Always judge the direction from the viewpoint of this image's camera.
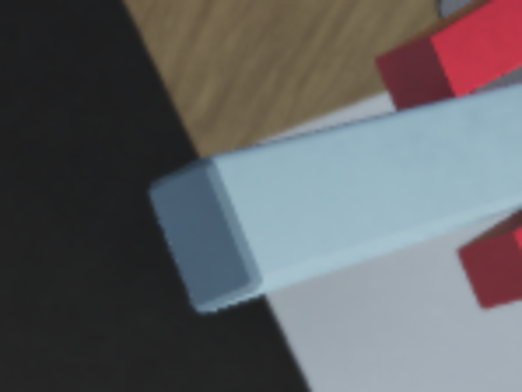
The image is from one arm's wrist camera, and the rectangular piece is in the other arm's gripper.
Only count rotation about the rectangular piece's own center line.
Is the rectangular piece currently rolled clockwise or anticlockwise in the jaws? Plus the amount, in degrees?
5° anticlockwise
